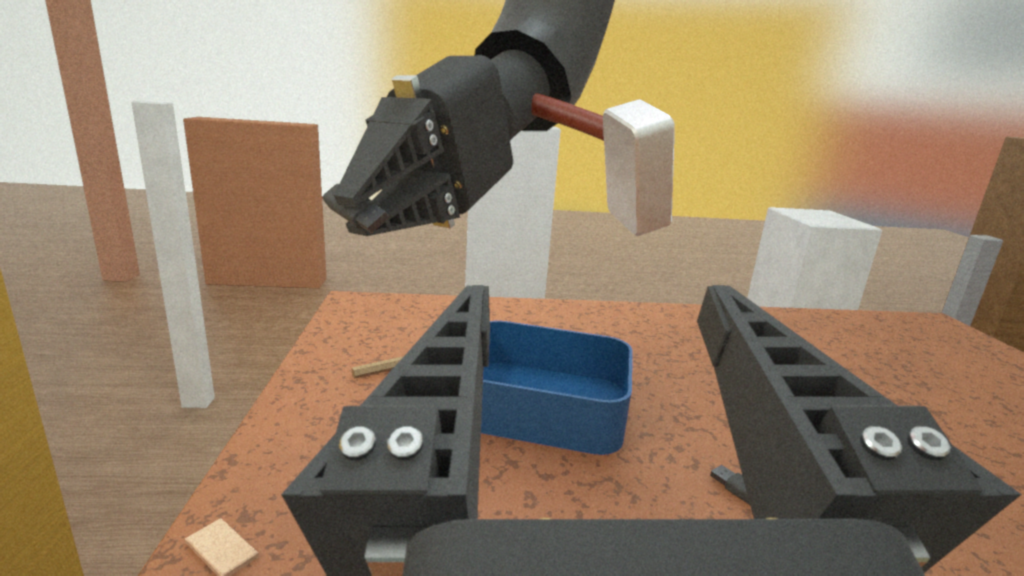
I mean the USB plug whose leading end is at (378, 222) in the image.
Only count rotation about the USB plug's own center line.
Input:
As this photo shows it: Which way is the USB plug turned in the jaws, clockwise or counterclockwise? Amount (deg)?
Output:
counterclockwise, 15 degrees

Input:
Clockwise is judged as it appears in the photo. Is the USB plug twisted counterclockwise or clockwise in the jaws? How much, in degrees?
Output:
counterclockwise, 15 degrees

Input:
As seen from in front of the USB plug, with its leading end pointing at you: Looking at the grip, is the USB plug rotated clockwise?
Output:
no

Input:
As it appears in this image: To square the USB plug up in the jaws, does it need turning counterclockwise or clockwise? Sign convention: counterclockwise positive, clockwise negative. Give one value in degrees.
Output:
-15
